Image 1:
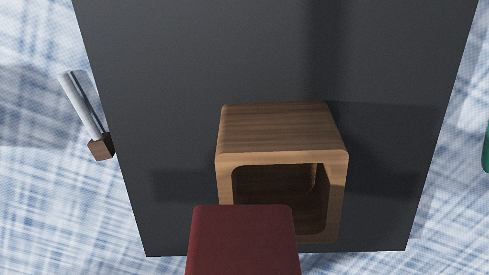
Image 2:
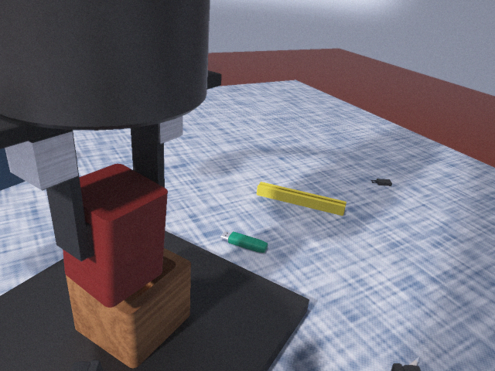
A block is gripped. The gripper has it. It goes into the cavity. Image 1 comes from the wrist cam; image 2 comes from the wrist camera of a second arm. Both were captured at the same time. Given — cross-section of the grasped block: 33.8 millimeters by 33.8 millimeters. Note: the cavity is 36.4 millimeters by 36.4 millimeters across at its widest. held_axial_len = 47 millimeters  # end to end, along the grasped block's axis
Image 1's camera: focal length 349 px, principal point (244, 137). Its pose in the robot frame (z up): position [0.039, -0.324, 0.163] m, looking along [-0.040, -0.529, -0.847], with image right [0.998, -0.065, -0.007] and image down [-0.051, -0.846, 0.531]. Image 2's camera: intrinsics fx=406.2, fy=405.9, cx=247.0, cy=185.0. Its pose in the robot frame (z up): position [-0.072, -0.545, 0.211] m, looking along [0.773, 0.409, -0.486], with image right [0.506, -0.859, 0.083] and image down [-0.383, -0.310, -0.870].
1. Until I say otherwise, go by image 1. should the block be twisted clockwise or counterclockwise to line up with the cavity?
counterclockwise
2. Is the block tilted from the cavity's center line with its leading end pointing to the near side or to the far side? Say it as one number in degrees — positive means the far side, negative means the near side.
-5
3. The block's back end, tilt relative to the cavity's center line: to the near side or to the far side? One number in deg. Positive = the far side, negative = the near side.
+5
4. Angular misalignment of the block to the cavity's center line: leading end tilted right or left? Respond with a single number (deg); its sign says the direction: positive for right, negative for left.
-1
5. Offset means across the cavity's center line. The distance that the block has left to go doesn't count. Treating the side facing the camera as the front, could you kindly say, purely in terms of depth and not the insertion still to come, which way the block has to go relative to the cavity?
Toward the front
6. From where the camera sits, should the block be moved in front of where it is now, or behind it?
in front
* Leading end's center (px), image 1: (242, 236)
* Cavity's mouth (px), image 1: (280, 202)
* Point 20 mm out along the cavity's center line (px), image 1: (285, 243)
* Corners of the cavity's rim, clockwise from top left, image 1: (230, 165), (332, 162), (324, 234), (236, 236)
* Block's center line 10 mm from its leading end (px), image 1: (242, 260)
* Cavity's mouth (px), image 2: (130, 268)
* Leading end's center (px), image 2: (114, 271)
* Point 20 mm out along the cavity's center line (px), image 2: (128, 238)
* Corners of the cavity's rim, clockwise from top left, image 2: (78, 272), (131, 239), (179, 264), (129, 303)
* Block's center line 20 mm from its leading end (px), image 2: (114, 239)
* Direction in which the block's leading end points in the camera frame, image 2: [-0.16, 0.85, 0.51]
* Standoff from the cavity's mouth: 11 mm
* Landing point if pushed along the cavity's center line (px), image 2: (116, 288)
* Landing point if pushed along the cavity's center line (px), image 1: (242, 214)
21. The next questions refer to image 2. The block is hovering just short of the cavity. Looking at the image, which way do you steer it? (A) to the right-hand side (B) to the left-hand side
A
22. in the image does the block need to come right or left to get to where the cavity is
right
